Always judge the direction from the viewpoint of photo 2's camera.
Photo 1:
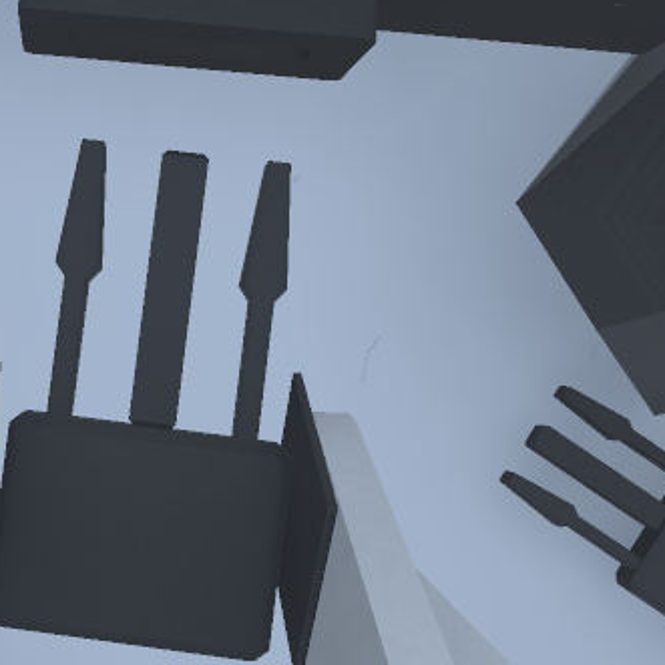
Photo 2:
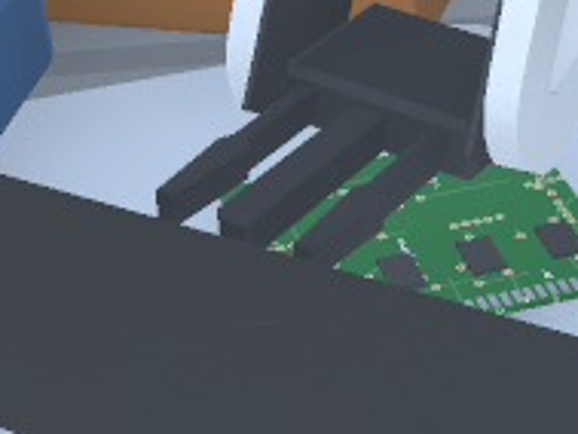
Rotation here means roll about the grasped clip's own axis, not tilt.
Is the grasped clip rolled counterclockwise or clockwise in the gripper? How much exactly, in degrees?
4.6° clockwise
